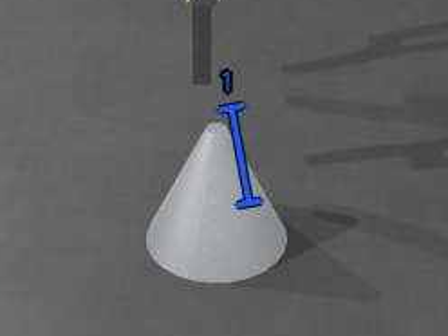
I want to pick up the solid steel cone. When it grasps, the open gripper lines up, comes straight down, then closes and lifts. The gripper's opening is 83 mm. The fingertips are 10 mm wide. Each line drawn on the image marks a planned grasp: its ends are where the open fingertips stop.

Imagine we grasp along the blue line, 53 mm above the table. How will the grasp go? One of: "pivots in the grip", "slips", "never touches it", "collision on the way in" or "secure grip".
slips
